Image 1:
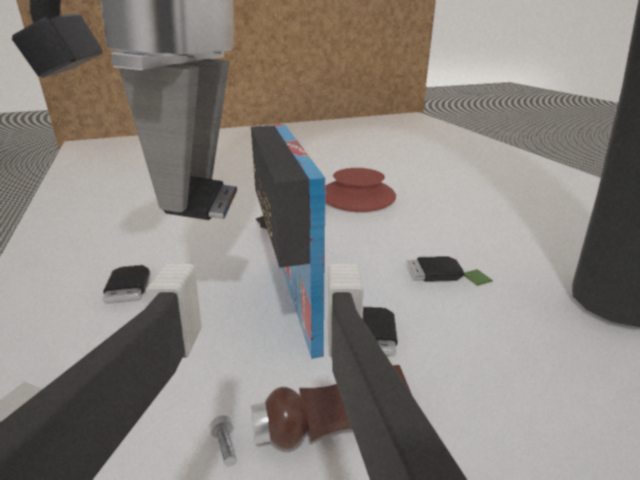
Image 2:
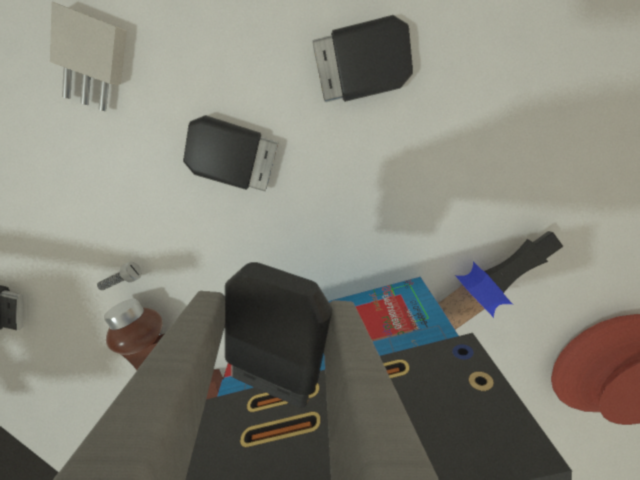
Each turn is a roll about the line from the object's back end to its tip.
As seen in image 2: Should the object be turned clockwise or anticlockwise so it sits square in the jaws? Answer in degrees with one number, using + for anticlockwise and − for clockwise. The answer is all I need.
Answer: +24
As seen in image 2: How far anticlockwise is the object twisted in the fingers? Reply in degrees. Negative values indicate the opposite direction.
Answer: -24
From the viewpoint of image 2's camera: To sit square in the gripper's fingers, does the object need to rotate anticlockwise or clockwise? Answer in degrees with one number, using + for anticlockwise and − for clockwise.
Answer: +24
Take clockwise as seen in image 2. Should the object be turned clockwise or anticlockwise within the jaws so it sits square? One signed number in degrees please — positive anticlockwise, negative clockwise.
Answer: +24
